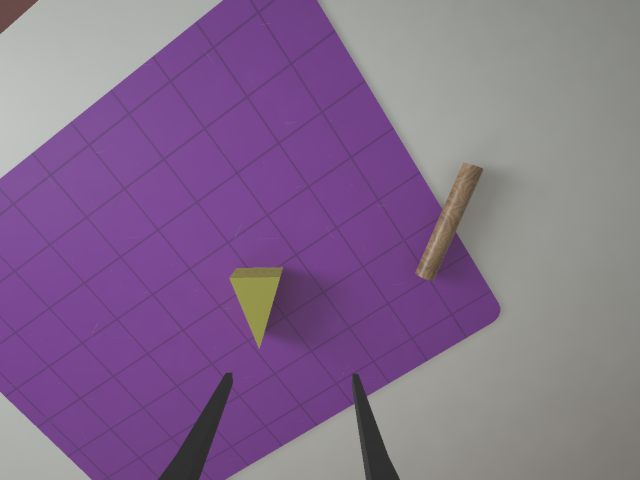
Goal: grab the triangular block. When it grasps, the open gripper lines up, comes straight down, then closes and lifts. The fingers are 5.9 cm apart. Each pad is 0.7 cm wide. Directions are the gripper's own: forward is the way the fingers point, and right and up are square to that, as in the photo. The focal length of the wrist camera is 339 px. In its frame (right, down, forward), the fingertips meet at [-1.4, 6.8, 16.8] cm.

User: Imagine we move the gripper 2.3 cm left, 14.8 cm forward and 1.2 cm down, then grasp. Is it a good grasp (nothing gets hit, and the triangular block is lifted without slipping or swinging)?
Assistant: No
